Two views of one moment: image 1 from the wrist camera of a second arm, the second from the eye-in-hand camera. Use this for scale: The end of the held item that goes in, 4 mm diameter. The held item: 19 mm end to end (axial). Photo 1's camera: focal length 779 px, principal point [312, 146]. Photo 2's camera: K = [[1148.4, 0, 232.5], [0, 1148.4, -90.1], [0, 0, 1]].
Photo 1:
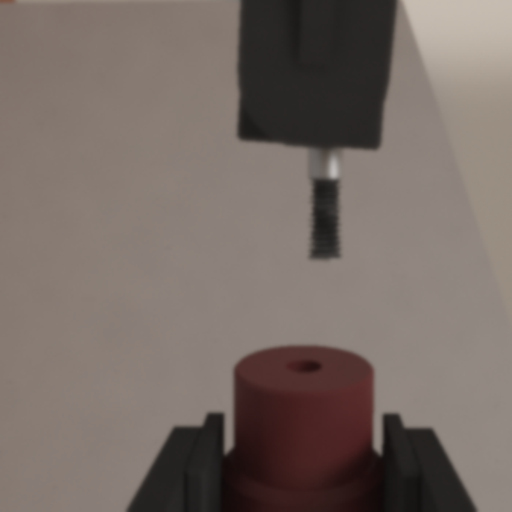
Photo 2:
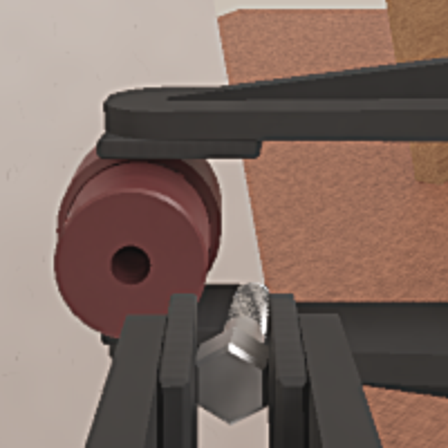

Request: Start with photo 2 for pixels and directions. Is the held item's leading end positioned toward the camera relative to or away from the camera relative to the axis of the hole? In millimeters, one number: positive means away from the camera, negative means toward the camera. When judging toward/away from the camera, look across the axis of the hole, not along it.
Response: -3.7
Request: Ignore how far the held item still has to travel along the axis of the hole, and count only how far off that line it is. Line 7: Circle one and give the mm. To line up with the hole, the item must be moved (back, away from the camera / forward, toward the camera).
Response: Back, away from the camera, 3.7 mm
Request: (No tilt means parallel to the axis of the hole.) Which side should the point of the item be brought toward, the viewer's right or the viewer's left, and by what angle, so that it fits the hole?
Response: The viewer's left, 7.3°
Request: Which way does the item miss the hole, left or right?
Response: right
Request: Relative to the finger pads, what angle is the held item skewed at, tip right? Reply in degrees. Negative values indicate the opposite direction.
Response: 7.4
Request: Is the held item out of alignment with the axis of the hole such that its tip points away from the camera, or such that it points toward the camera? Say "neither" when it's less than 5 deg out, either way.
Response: neither
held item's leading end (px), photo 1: [325, 259]
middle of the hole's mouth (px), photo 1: [304, 366]
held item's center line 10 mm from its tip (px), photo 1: [325, 166]
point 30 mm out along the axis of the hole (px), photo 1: [306, 128]
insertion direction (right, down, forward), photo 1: [-0.01, 1.00, 0.06]
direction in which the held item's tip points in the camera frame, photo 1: [-0.01, 1.00, -0.07]
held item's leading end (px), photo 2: [253, 300]
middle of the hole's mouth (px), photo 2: [130, 265]
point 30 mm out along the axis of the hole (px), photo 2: [101, 385]
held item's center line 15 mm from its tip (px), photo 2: [235, 366]
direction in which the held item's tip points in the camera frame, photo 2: [0.13, -0.05, 0.99]
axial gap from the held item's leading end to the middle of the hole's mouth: 16.5 mm
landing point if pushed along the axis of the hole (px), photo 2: [250, 244]
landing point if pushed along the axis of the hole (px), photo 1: [323, 410]
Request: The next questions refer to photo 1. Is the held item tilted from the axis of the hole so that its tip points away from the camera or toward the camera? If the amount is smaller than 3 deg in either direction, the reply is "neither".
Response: toward
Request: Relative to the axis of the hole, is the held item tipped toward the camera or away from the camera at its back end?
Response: away
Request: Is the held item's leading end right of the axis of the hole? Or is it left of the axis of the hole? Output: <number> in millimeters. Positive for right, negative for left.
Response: 2.3
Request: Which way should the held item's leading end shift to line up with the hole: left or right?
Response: left
